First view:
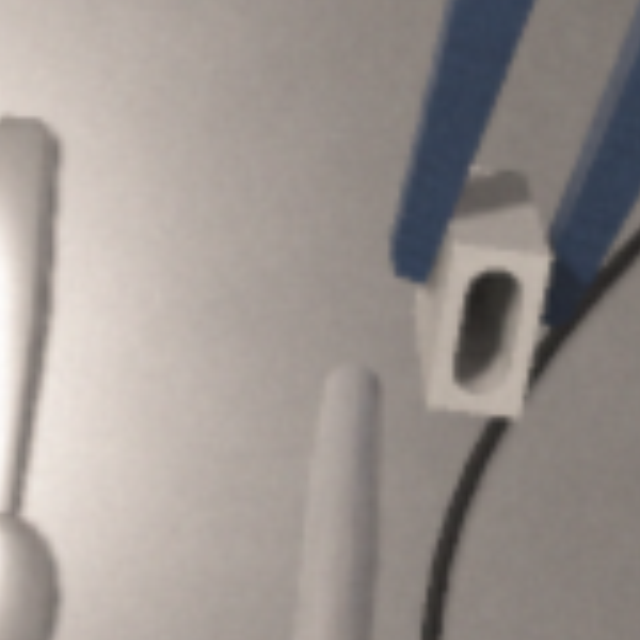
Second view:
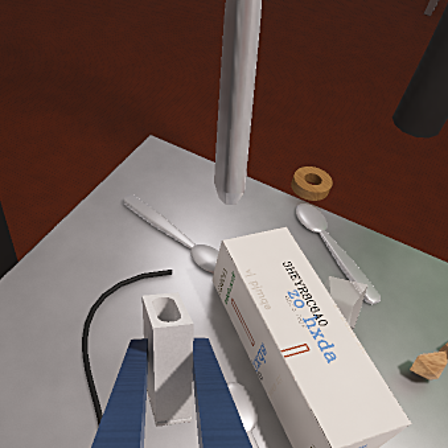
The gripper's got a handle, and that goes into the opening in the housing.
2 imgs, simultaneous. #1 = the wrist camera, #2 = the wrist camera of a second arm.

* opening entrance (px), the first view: (487, 333)
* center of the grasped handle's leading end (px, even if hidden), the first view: (345, 416)
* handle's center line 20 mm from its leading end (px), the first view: (342, 490)
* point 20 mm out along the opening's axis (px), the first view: (500, 391)
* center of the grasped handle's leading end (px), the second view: (227, 200)
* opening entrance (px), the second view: (166, 309)
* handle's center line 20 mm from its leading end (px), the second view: (233, 127)
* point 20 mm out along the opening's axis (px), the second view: (165, 249)
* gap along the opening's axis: 0.0334 m
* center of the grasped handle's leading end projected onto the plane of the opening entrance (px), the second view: (222, 302)
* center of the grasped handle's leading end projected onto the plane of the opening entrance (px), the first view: (342, 315)

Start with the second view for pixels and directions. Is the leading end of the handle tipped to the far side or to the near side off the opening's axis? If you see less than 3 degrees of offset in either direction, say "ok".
ok

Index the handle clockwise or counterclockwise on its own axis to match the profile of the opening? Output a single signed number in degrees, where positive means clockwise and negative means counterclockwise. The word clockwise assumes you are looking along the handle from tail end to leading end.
-2

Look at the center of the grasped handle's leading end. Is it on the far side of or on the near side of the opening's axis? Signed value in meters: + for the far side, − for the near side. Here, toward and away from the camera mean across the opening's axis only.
0.0049

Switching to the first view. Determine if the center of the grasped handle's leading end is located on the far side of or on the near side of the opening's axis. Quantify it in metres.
near side, 0.0049 m

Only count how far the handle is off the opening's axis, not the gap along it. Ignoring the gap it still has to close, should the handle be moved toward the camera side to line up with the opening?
No

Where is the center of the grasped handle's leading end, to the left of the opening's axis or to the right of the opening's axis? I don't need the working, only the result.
left

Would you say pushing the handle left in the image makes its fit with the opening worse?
Yes
